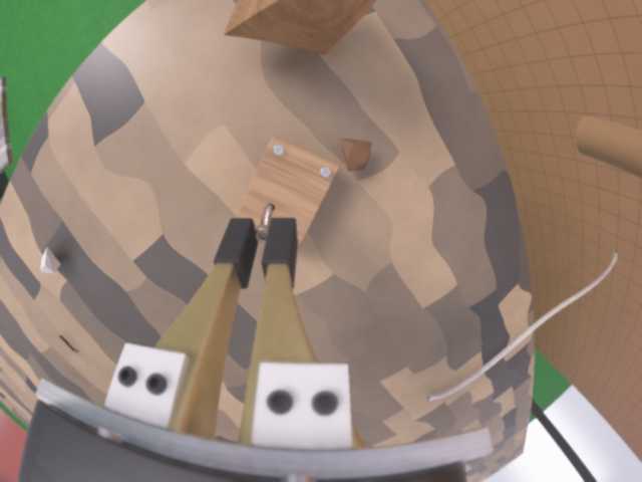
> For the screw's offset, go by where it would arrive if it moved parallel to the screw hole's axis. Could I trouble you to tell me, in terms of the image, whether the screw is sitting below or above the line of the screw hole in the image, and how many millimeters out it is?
Above, 4.7 mm

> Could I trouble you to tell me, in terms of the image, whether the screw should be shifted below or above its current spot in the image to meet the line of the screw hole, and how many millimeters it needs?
Below, 4.7 mm

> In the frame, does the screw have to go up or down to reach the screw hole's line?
It has to go down in the frame.

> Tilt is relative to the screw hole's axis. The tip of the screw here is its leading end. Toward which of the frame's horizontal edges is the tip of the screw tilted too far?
Toward the top edge

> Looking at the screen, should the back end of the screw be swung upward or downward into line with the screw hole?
upward

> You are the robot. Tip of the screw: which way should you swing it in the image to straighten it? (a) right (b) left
b
